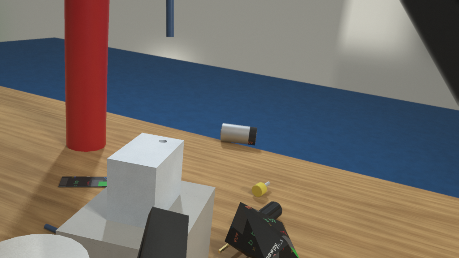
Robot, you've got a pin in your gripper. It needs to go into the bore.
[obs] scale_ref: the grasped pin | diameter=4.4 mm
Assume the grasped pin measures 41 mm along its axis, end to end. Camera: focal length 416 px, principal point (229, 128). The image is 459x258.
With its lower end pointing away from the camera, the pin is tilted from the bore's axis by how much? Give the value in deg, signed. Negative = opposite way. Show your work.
If it were straight, the pin would be seen about 83° from end-on
It's seen about 91° from end-on
Its back end leans 91 - 83 = 8° away from the camera, so its lower end points toward the camera
Final answer: -8
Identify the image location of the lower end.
(170, 36)
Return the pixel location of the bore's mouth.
(162, 141)
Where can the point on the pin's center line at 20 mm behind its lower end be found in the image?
(170, 1)
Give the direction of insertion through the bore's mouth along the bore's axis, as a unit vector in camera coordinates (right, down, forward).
[-0.10, 0.94, 0.32]
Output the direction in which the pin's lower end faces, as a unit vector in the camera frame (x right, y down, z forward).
[-0.03, 0.98, 0.20]
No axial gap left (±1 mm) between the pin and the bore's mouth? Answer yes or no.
no
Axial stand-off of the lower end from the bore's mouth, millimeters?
66.4 mm
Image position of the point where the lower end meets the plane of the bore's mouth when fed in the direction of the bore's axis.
(164, 141)
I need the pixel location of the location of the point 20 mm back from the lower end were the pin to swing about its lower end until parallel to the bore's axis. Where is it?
(172, 1)
